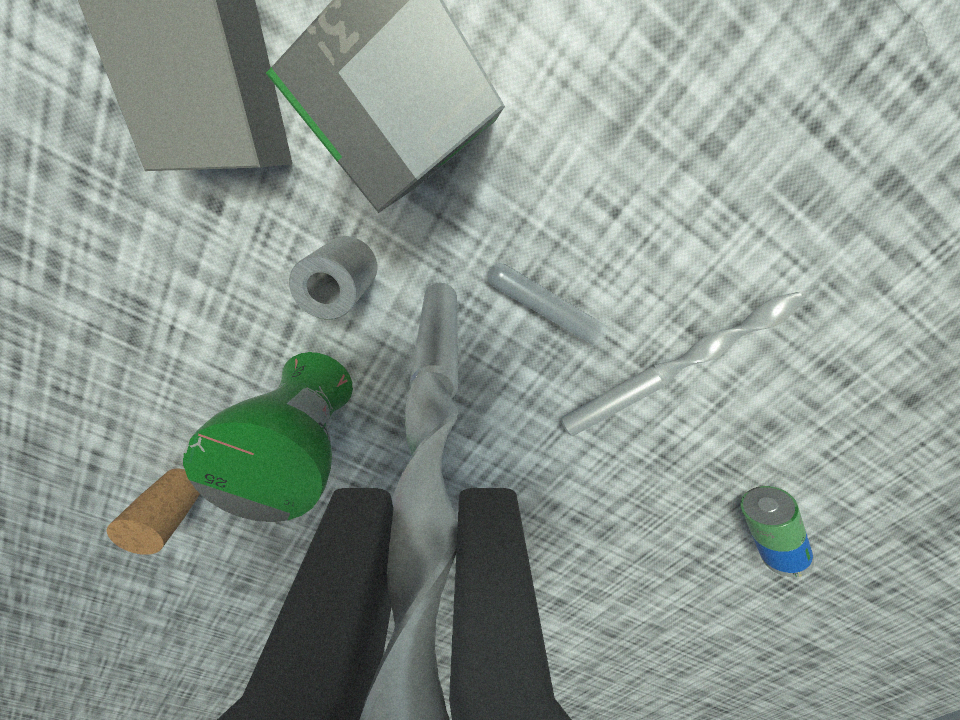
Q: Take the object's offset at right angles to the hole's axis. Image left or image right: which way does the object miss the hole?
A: Image right
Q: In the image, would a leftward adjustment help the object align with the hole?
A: Yes
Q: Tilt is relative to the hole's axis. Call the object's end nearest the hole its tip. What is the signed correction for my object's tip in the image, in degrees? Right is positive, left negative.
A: 3°
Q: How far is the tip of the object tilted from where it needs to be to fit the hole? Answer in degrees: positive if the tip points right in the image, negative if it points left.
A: -3°
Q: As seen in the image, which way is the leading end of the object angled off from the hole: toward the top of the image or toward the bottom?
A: top
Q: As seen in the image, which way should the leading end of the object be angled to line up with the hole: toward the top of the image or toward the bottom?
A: bottom
